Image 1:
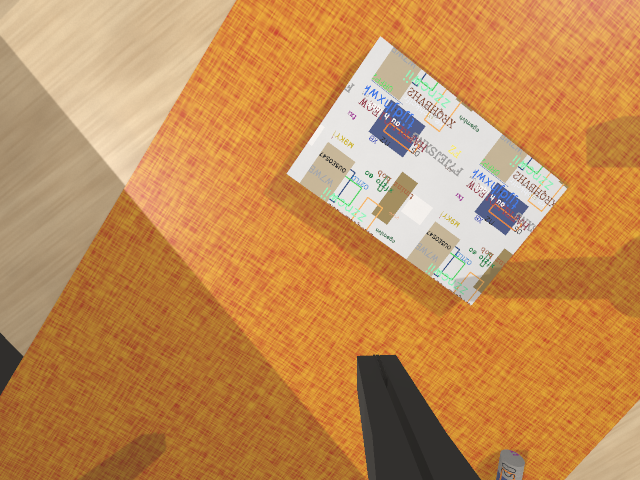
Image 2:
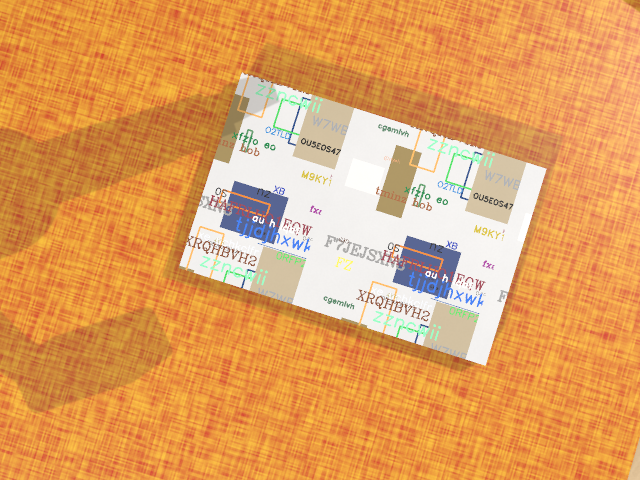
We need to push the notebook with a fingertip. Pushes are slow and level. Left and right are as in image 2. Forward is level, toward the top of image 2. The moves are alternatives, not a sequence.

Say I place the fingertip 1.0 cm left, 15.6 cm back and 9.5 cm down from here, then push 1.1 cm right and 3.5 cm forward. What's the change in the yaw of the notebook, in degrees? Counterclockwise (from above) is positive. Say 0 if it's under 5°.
14

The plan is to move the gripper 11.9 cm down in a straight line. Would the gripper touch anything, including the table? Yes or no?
Yes

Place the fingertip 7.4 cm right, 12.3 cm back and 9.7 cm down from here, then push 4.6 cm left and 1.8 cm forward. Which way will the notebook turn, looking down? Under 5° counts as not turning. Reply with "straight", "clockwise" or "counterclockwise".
straight

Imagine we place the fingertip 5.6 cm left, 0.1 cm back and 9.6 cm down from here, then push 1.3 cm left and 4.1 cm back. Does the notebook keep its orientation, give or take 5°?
No

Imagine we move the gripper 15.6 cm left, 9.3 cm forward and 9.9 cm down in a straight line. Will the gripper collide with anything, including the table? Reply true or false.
true

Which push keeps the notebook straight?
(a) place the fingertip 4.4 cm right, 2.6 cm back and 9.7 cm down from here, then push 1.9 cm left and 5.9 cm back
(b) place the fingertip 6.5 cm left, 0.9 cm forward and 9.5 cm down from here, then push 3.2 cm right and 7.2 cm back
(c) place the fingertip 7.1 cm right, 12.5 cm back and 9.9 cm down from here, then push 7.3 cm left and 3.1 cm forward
(c)

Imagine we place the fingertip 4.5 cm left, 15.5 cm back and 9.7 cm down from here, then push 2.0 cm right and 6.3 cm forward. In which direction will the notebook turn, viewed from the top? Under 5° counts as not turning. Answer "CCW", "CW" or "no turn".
no turn

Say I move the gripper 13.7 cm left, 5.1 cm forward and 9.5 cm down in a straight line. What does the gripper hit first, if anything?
Nothing

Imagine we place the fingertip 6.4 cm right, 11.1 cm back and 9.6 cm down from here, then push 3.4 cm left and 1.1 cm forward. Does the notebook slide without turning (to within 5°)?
Yes

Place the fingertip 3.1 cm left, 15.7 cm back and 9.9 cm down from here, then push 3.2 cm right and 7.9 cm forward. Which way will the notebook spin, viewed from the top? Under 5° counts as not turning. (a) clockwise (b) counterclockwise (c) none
b

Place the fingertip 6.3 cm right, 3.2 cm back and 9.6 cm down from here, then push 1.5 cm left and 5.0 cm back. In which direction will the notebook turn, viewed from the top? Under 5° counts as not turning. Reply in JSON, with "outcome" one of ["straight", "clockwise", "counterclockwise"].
{"outcome": "clockwise"}

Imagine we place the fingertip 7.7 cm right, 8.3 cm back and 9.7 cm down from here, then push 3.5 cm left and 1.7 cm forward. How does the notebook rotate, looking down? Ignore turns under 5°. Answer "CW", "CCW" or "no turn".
CCW
